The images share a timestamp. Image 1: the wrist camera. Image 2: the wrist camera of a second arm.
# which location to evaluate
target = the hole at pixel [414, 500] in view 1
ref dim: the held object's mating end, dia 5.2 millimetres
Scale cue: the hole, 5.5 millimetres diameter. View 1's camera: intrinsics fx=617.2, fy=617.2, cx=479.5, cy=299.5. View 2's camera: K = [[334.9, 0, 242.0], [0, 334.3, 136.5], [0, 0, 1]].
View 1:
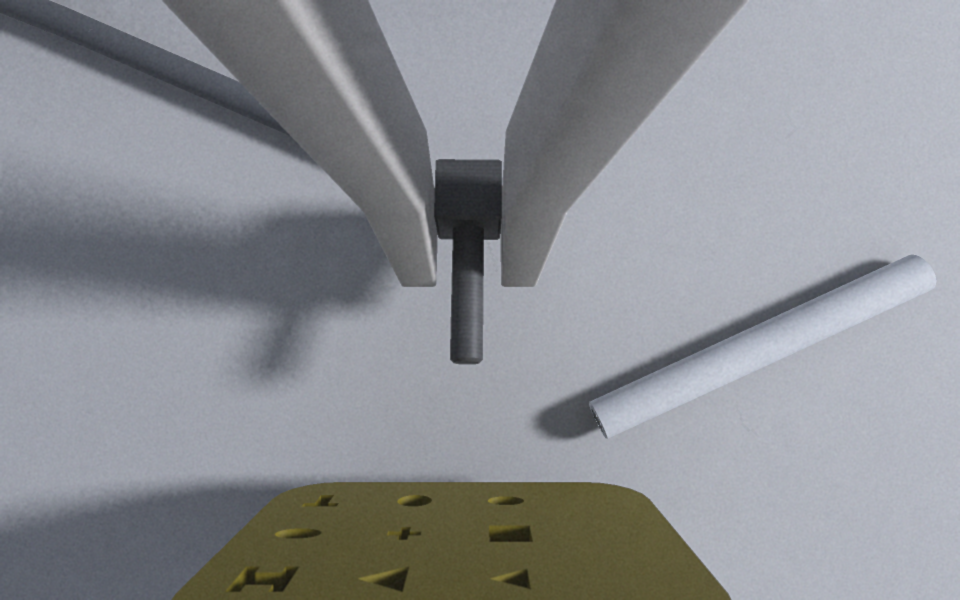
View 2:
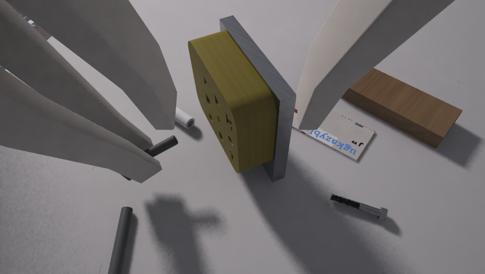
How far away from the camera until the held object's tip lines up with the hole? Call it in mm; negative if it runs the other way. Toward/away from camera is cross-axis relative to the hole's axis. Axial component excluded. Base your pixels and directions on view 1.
+1
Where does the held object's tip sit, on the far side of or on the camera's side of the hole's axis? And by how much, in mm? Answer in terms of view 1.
1 mm to the camera's side
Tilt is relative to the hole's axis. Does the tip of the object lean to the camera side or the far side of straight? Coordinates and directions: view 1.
It leans to the camera side, by 13.8°.
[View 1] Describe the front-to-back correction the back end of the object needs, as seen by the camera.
Leaning toward the camera
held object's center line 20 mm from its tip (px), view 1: [468, 242]
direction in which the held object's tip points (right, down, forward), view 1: [-0.01, 0.97, -0.23]
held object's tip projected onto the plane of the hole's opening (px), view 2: [215, 124]
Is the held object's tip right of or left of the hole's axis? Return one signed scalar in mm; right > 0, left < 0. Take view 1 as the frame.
+8
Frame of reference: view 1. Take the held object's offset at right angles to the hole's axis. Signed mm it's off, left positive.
-8 mm
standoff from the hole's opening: 22 mm
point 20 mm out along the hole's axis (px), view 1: [414, 374]
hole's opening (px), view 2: [221, 136]
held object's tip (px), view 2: [176, 139]
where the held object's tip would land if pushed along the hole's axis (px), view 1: [466, 501]
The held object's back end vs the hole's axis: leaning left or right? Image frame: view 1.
right
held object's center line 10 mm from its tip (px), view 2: [159, 148]
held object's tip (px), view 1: [466, 362]
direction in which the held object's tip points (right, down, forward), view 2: [0.88, -0.48, 0.03]
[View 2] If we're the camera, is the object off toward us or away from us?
away from us
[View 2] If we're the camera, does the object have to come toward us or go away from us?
toward us
